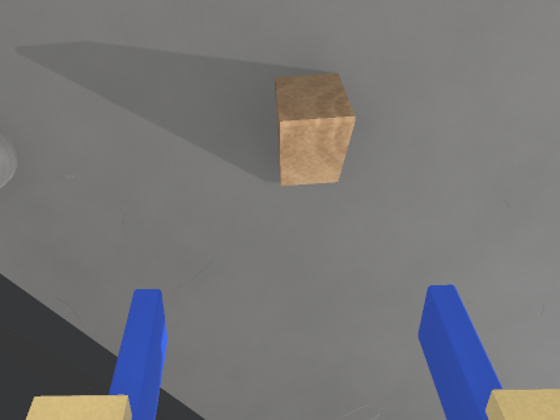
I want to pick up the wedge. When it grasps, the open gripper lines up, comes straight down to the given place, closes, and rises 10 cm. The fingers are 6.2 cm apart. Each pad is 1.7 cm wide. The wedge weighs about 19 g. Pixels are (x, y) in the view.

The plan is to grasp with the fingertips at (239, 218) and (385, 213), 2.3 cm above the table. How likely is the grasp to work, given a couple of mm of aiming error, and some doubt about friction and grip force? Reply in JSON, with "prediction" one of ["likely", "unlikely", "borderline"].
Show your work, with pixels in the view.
Way in: clear.
Between the pads: nothing. They close 1.6 cm short of it.
Answer: {"prediction": "unlikely"}
